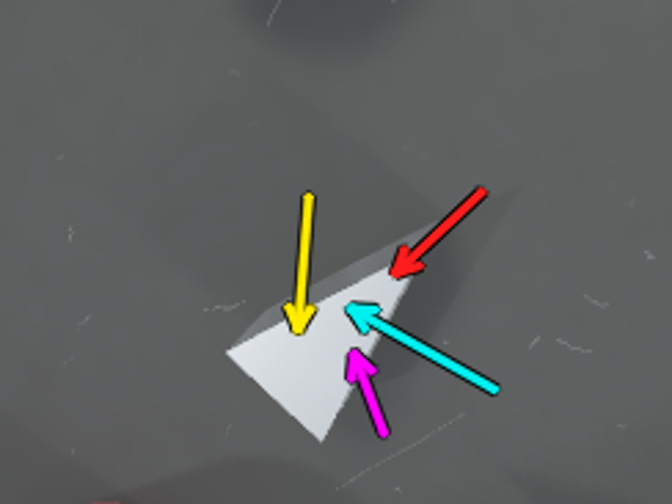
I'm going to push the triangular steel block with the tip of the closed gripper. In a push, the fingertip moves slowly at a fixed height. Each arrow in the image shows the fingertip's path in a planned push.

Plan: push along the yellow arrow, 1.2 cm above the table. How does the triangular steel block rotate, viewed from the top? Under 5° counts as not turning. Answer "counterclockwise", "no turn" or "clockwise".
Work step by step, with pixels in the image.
The push goes from (308, 196) to (298, 329).
In the image, it goes mostly down.
The center of mass is at (335, 329).
The push's line passes left of the center of mass.
Pushing down, left of the center of mass, turns it counterclockwise.
Answer: counterclockwise
